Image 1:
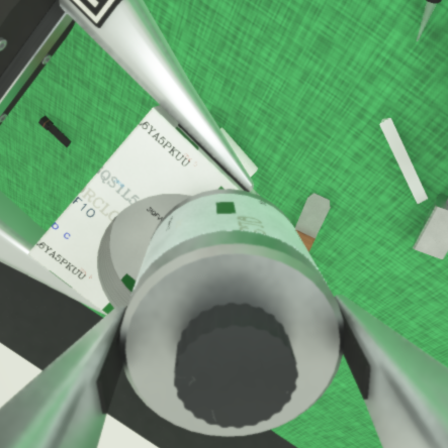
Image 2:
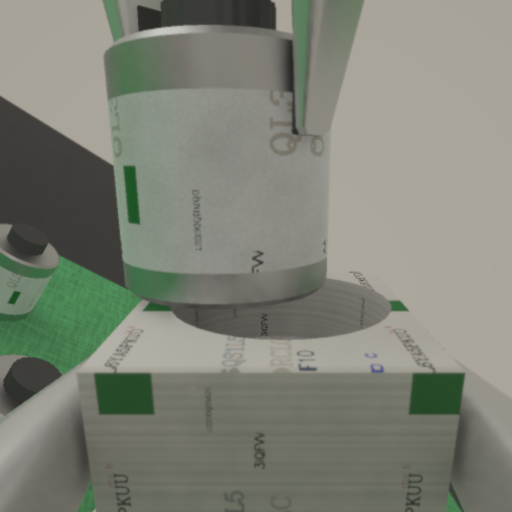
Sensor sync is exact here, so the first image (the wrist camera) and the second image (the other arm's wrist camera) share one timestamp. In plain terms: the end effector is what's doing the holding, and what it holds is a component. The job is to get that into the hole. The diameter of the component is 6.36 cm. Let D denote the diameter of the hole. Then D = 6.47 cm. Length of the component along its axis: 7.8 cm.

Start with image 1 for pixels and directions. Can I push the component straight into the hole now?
Not yet. Move the component 20 mm to the left and 6 mm away from the viewer. Then push it straight in.
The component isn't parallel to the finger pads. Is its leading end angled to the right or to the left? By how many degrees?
left, 1.2°
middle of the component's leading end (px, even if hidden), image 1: (225, 263)
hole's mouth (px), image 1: (175, 269)
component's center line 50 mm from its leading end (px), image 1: (231, 324)
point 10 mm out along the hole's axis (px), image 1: (172, 279)
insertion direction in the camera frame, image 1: [-0.03, -0.38, 0.93]
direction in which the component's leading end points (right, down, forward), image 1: [-0.05, -0.39, 0.92]
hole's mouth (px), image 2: (280, 300)
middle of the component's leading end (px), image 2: (227, 283)
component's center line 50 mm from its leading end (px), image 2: (222, 117)
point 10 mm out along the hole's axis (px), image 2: (280, 267)
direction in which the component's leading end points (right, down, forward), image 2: [0.01, 0.96, 0.29]
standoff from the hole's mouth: 2 mm
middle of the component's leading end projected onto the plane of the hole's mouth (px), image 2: (228, 289)
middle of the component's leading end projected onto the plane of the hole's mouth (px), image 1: (225, 262)
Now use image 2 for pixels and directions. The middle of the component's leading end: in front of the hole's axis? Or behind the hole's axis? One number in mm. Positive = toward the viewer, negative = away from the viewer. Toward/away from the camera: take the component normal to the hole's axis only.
-14
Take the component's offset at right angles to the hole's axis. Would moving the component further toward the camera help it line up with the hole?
Yes
